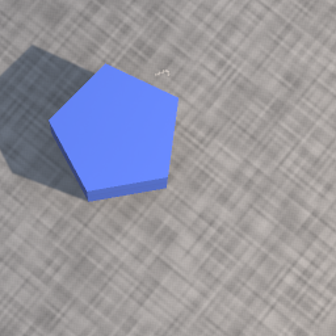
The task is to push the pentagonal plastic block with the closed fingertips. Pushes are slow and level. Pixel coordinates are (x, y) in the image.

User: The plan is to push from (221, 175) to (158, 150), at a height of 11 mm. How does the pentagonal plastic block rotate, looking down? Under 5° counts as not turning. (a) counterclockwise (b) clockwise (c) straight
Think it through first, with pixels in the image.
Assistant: In the image, it goes mostly left.
The center of mass is at (117, 136).
The push's line passes through the center of mass.
Pushing left, through the center of mass, slides it with almost no turn.
Answer: c
